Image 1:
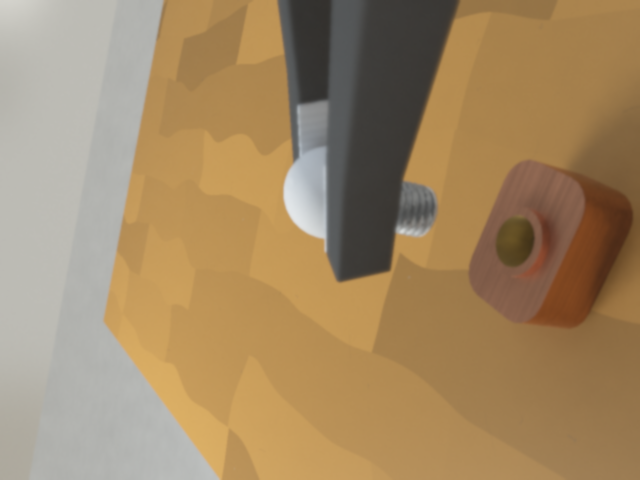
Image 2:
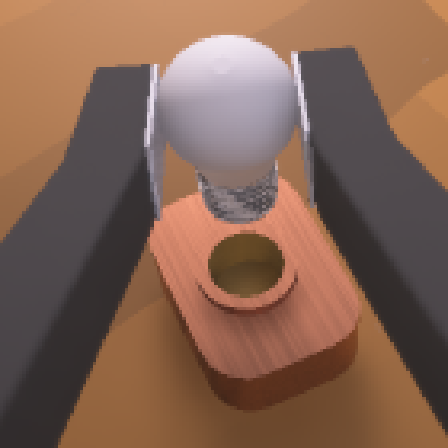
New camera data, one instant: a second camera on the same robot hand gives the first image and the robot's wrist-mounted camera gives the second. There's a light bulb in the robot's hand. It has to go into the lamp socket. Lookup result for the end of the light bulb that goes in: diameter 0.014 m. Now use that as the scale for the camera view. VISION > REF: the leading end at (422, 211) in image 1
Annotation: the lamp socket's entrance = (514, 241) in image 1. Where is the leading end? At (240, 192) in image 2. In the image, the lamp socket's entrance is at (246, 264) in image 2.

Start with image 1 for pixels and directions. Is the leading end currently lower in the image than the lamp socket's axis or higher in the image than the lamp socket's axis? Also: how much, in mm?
Higher, 3 mm
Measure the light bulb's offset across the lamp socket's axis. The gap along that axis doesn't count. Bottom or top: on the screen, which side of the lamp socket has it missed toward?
top
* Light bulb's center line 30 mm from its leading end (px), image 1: (325, 191)
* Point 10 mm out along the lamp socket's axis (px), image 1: (489, 236)
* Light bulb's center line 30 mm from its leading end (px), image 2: (227, 100)
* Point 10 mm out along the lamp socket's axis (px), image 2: (243, 242)
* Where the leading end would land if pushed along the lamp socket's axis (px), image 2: (251, 276)
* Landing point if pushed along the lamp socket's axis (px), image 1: (519, 232)
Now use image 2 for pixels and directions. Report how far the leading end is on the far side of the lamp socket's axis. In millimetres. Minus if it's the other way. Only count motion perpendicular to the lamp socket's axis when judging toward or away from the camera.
-3
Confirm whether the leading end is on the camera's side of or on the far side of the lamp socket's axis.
Camera's side
